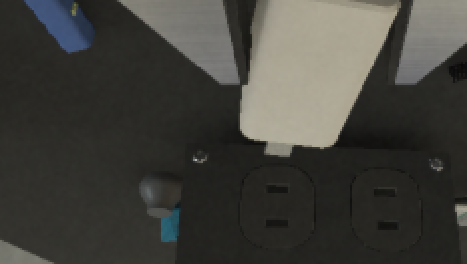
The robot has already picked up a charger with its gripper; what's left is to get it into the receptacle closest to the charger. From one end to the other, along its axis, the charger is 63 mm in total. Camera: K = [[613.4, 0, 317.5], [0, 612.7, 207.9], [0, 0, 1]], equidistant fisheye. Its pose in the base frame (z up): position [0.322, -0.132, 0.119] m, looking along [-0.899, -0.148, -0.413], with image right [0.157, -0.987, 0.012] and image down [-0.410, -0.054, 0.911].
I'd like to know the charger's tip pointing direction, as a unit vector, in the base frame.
[-1.00, 0.07, 0.03]
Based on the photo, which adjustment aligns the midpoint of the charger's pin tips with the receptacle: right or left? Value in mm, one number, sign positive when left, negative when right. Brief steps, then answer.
Tip at (277, 132), receptacle at (277, 205)
Gap along the axis ≈ 49.2 mm
Pushed straight in, it lands at (273, 209)
Its miss has a component of 4.4 px left
Scale that way ≈ 2.98 px/mm
Offset = 4.4 / 2.98 = 1.5 mm
Answer: -1.5
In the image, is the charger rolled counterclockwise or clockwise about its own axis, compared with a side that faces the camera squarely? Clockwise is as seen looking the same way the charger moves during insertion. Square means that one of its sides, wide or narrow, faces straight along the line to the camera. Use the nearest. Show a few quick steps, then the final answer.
Across its tip, its midline runs from (265, 131) to (289, 134)
Square to the camera, that would run from (266, 129) to (289, 136)
So it's rolled about 13° counterclockwise
Answer: Counterclockwise
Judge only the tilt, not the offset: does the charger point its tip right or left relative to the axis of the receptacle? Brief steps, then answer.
Tip at (277, 132)
30 mm back along its center line: (300, 60)
If it were straight, that would be at (282, 62)
The difference has a component of 18.6 px right
At about 4.51 px/mm, that's 18.6 / 4.51 = 4.1 mm
Its tail end leans asin(4.1 / 30) = 8° that way, so its tip points left
Answer: Left
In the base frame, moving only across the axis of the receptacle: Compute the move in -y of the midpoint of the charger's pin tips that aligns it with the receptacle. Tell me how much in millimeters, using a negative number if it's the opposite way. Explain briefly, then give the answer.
Move right ≈ 1.5 mm, along [0.07, -1.00, 0.04]
Move away from the camera ≈ 1.8 mm, along [0.00, -0.04, -1.00]
y: 1.5 × -1.0 + 1.8 × -0.04 = -1.6 mm
Answer: 1.6
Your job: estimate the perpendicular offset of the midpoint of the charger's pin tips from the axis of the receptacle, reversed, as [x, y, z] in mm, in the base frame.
[0.1, -1.5, -1.7]
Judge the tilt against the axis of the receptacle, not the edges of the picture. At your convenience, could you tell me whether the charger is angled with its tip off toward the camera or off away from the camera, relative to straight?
Toward
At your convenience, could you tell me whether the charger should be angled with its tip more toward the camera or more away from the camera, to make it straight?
Away
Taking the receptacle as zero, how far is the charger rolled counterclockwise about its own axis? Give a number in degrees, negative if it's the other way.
-1
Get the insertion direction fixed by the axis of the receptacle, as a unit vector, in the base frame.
[-1.00, -0.07, 0.00]
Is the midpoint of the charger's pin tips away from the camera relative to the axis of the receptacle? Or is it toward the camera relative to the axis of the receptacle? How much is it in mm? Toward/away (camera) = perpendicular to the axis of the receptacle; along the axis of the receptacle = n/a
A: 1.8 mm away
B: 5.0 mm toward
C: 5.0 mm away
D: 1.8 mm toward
D
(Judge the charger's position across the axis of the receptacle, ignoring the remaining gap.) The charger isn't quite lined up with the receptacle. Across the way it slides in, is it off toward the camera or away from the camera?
toward
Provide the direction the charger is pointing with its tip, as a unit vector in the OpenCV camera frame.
[-0.23, 0.43, 0.87]
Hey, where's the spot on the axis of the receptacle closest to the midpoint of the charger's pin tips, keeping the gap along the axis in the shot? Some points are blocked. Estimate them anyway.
(283, 127)
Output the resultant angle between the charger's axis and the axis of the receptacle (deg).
8°
